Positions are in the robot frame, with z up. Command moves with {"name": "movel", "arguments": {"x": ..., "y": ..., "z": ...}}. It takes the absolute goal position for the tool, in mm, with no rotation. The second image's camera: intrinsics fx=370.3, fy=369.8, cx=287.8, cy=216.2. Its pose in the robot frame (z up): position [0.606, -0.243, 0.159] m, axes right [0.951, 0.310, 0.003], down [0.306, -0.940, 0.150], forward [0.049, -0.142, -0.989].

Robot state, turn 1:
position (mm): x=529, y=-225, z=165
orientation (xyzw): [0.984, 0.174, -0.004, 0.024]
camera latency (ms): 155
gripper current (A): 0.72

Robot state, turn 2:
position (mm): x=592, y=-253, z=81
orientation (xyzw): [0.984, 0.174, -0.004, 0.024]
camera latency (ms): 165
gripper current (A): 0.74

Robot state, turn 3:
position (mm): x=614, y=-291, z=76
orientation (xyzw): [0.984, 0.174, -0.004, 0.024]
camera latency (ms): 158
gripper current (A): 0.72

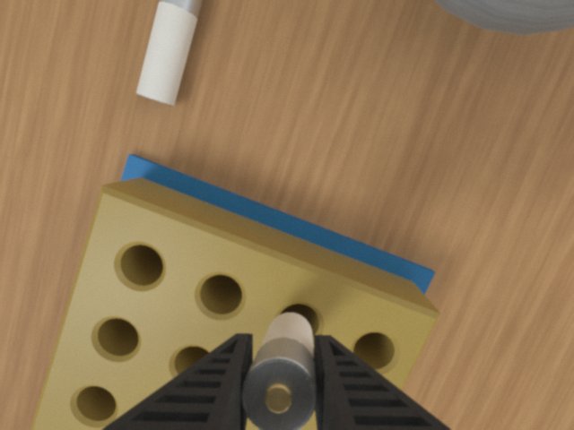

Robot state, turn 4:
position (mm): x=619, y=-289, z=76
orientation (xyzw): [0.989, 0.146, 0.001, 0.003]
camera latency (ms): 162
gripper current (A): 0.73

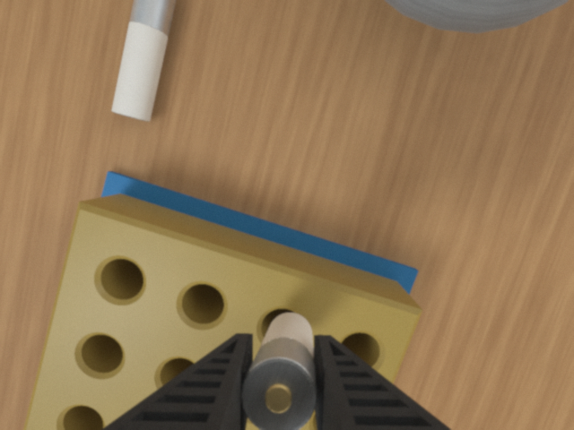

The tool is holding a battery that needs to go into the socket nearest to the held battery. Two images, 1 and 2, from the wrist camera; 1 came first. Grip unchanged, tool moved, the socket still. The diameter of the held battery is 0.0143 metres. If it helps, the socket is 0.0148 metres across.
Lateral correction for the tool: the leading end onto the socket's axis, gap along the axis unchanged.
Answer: {"name": "movel", "arguments": {"x": 617, "y": -293, "z": 76}}

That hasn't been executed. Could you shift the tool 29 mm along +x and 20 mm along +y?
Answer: {"name": "movel", "arguments": {"x": 648, "y": -269, "z": 76}}

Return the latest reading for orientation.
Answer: [0.989, 0.146, 0.001, 0.003]
